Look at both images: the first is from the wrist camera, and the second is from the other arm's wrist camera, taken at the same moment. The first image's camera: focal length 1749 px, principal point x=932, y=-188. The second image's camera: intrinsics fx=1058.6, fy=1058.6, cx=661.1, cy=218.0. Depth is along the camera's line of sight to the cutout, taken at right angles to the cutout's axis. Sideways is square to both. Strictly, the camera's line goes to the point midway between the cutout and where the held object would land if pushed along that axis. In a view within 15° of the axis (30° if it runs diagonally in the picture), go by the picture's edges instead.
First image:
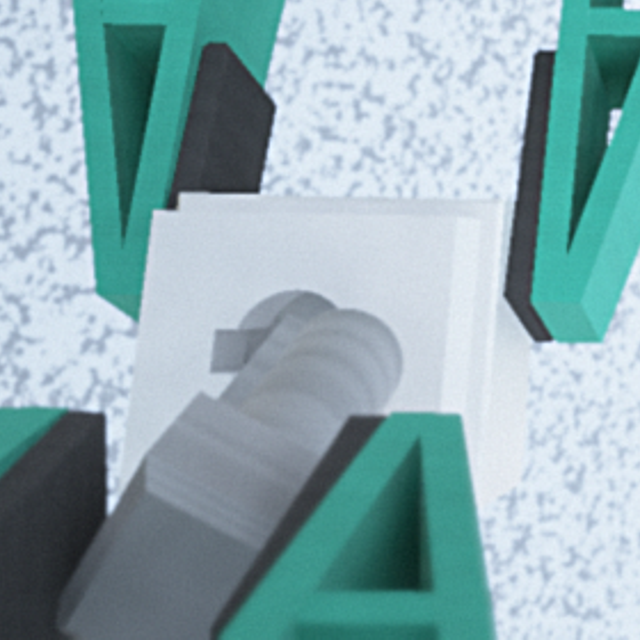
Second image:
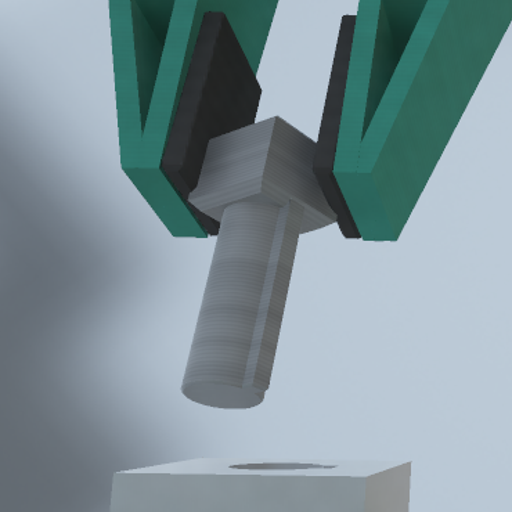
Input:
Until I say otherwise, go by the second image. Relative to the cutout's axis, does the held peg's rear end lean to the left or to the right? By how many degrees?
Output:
6.6 degrees right
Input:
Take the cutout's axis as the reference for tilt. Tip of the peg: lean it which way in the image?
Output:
Right
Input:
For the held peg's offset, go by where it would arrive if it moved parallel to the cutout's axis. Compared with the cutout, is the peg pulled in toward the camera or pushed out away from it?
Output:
Pushed out
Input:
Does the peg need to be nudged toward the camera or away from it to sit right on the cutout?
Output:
Toward it
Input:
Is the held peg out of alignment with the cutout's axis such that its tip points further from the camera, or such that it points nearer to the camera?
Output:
nearer
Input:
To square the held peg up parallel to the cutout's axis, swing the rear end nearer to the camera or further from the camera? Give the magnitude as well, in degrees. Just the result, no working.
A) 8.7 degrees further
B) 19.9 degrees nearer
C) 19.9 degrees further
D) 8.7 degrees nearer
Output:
B
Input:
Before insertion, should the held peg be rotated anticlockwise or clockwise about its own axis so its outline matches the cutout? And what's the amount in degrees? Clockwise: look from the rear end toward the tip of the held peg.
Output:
29.4 degrees anticlockwise
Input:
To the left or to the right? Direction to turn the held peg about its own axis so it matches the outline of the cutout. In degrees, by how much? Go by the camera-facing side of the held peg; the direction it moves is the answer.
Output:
29.4 degrees right
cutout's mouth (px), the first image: x=291, y=352
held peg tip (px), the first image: x=347, y=360
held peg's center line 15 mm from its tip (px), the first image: x=266, y=475
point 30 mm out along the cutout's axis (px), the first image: x=103, y=377
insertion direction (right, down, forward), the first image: [-0.05, 0.26, 0.97]
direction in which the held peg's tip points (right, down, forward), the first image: [-0.04, -0.10, 0.99]
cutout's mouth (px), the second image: x=276, y=466
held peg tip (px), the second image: x=222, y=396
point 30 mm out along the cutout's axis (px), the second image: x=300, y=137
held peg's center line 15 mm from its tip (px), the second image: x=254, y=249
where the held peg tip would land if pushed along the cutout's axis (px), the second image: x=216, y=465
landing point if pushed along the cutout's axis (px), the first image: x=373, y=356
